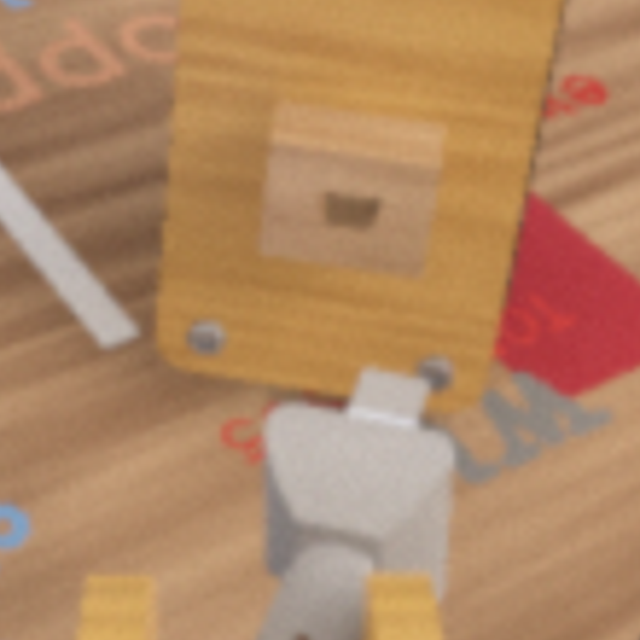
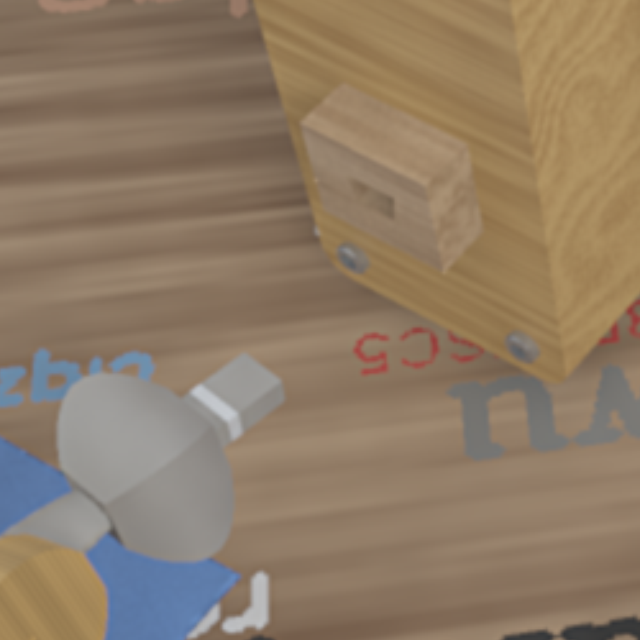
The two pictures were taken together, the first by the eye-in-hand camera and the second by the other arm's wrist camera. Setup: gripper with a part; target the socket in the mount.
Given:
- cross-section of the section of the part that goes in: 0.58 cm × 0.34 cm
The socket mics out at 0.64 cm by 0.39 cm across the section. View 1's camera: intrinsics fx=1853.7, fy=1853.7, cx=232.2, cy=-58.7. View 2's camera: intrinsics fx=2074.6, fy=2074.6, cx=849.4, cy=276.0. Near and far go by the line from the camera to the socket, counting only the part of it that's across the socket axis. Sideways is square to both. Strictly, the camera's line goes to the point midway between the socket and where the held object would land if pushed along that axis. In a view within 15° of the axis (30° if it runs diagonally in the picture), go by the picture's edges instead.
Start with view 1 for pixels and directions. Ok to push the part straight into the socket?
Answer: Not yet. Tilt the part's rear end 9 deg right, pivoting on its tip. Turn it 5 deg clockwise, as seen from its rear end. Move the part 6.2 mm left. Then guide it straight in.
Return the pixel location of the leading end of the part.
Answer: x=396, y=389
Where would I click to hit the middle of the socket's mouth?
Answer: x=347, y=211
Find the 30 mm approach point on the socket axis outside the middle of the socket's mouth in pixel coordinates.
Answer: x=315, y=435
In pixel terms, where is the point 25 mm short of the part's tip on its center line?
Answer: x=320, y=609
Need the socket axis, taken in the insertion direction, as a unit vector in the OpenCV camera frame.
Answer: [0.14, -0.49, 0.86]
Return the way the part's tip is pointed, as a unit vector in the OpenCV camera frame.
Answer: [0.30, -0.44, 0.85]
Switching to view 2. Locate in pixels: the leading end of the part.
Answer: x=267, y=377
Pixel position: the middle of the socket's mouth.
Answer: x=372, y=198
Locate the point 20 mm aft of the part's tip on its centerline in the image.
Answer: x=93, y=508
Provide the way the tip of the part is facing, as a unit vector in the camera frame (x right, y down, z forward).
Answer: [0.65, -0.57, 0.50]
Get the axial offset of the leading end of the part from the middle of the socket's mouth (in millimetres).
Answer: 23.2 mm
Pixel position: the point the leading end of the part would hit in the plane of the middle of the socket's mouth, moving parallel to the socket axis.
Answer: x=420, y=222
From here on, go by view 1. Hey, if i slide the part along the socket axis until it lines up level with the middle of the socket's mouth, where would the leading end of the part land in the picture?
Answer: x=412, y=220
